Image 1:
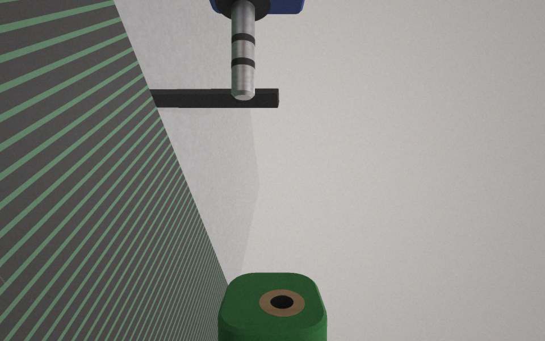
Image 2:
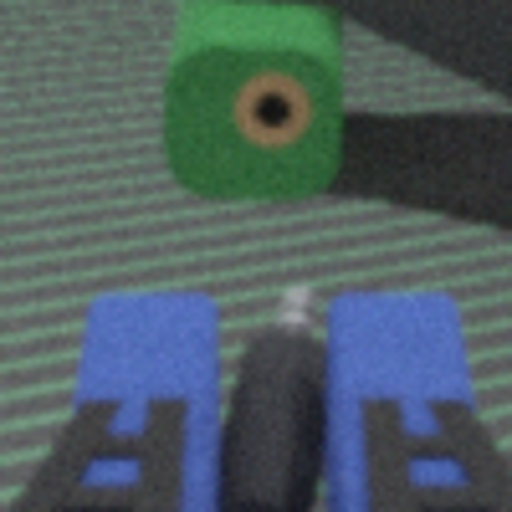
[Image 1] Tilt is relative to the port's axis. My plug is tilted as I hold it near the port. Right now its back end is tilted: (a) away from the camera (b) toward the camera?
a

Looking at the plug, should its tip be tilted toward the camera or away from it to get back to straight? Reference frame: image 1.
away

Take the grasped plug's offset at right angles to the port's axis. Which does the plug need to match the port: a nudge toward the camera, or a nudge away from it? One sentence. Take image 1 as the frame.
It needs a nudge away from the camera.

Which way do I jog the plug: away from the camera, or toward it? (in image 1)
away

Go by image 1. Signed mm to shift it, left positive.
-6.1 mm
